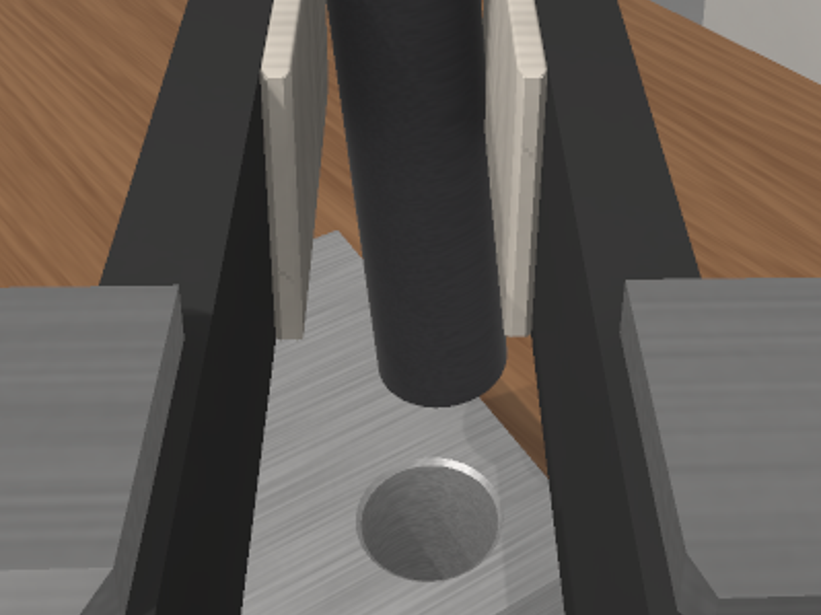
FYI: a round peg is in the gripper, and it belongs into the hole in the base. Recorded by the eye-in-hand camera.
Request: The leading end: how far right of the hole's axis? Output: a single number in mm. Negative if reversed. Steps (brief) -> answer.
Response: Leading end at [443, 362], hole at [429, 516]
Gap along the axis ≈ 17.0 mm
Pushed straight in, it lands at [443, 488]
Its miss has a component of 14.2 px right
Scale that way ≈ 10.05 px/mm
Offset = 14.2 / 10.05 = 1.4 mm
So: 1.4

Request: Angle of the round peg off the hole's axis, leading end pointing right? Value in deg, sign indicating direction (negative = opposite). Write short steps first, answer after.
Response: Leading end at [443, 362]
30 mm back along its center line: [415, 101]
If it were straight, that would be at [441, 96]
The difference has a component of 26.4 px left
At about 11.99 px/mm, that's 26.4 / 11.99 = 2.2 mm
Its tail end leans asin(2.2 / 30) = 4° that way, so its leading end points right
So: 4

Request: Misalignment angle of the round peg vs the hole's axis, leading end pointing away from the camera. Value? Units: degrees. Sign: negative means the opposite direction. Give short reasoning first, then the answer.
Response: If it were straight, the round peg would be seen about 45° from end-on
It's seen about 44° from end-on
Its tail end leans 45 - 44 = 1° toward the camera, so its leading end points away from the camera
So: 1

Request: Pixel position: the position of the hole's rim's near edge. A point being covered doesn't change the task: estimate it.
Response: [430, 576]

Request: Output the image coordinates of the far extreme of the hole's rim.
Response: [429, 461]

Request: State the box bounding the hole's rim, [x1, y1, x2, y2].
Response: [361, 462, 498, 576]

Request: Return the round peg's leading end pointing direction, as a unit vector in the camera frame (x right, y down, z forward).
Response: [0.06, 0.87, 0.49]

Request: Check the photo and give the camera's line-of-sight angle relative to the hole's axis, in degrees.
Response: 39°
